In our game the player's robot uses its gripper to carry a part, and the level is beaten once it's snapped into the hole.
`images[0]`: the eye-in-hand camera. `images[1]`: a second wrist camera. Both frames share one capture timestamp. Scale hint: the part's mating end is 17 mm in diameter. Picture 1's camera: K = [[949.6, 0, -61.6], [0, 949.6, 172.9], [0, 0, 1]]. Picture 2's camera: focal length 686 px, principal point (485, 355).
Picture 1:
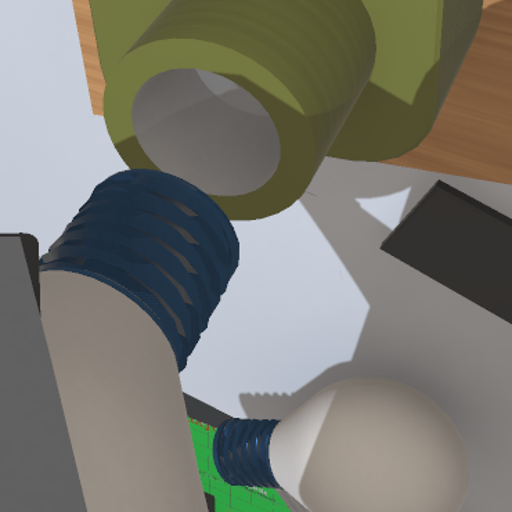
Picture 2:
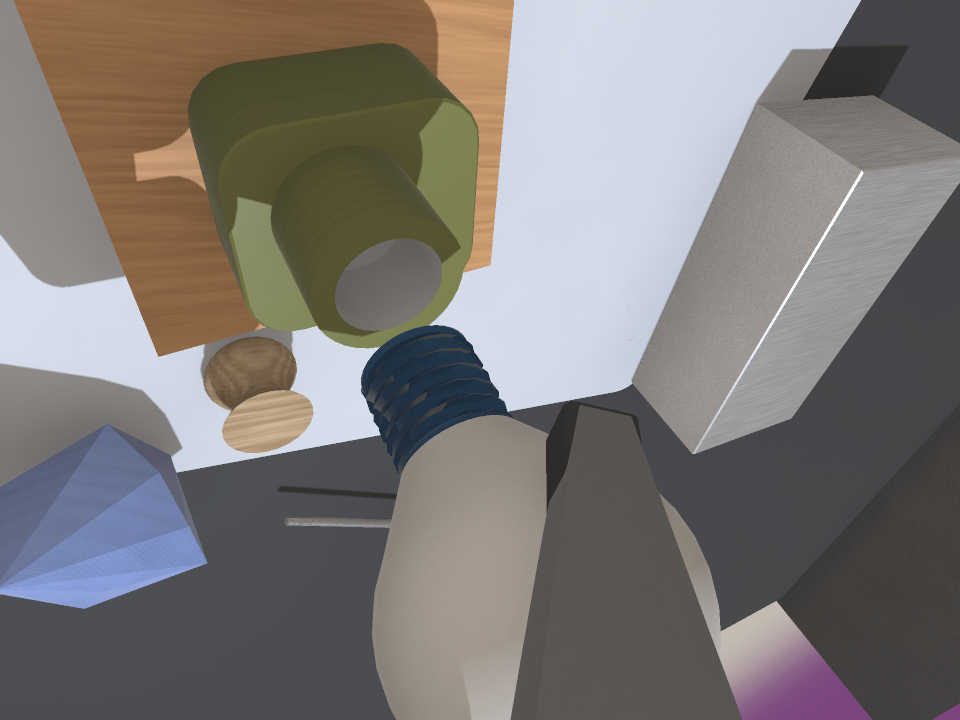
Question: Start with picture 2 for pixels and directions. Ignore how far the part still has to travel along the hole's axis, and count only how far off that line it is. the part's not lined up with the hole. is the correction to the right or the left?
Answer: to the right

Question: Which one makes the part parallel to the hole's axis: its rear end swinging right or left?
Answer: right

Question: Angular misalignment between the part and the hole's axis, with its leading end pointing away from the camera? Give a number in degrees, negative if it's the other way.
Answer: -1
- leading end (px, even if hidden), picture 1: (164, 230)
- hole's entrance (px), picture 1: (202, 134)
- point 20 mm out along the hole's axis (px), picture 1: (125, 244)
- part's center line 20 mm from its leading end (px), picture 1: (76, 363)
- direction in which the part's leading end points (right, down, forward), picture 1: [0.55, -0.57, 0.61]
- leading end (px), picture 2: (415, 365)
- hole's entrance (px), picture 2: (390, 286)
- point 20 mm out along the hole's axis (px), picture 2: (443, 372)
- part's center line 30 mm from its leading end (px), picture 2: (508, 546)
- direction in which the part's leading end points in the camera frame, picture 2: [-0.42, -0.70, 0.58]
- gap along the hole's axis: 16.9 mm
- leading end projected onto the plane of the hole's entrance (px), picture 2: (372, 292)
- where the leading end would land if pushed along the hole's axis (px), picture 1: (227, 137)
